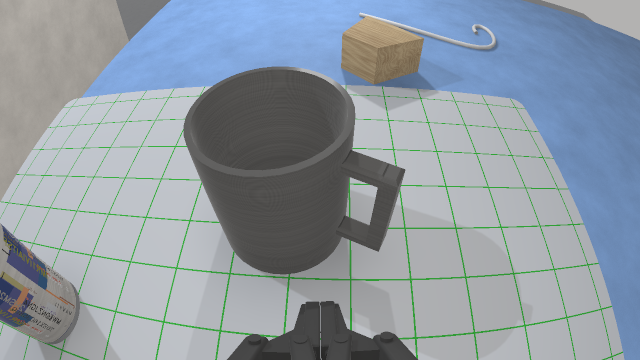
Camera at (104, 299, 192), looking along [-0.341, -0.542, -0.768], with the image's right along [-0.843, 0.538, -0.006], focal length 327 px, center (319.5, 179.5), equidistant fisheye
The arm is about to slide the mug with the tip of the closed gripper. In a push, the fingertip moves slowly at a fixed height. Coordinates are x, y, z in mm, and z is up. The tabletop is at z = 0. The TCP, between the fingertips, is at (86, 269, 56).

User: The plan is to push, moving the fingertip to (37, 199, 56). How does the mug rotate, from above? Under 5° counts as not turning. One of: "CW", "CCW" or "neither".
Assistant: CCW

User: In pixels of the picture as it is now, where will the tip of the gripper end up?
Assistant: (327, 169)

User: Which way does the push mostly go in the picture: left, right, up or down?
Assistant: up

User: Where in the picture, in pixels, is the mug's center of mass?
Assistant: (287, 185)
